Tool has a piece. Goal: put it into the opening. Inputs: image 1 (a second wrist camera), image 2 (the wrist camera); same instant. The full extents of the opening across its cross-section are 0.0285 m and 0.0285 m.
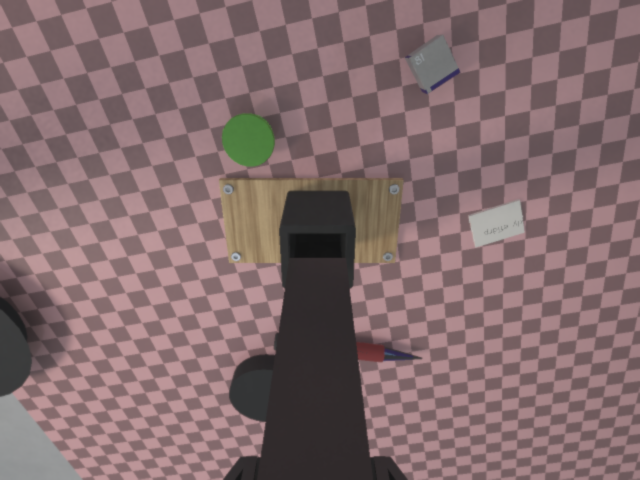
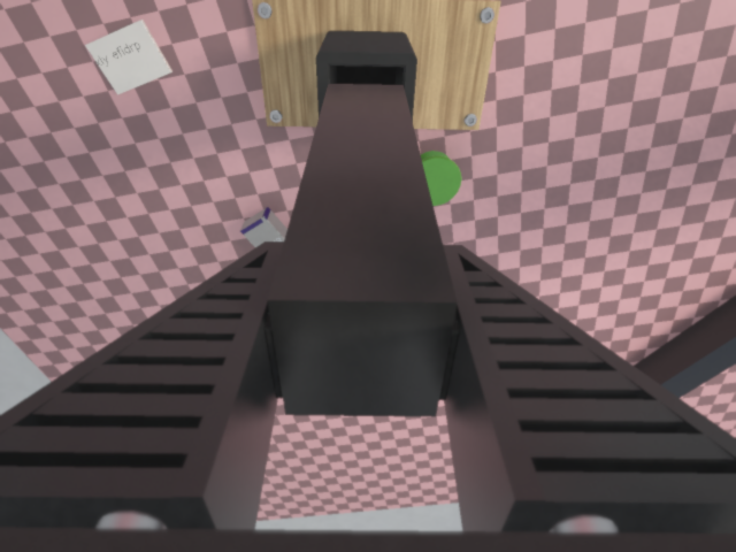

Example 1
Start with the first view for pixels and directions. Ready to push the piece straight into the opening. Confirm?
Yes. It's lined up and straight, so guide it straight in.
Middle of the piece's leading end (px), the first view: (317, 281)
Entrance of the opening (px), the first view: (317, 258)
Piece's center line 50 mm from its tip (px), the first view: (316, 360)
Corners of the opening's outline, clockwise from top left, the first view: (289, 234), (345, 234), (344, 281), (291, 281)
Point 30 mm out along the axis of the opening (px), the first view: (317, 292)
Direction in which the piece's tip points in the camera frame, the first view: [0.00, -0.45, 0.89]
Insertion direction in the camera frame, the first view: [0.00, -0.46, 0.89]
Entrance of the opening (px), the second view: (365, 105)
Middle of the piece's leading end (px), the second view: (365, 122)
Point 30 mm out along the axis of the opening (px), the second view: (365, 130)
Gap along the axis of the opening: 21.3 mm
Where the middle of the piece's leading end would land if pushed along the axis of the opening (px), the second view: (365, 105)
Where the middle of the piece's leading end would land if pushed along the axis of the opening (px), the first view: (317, 259)
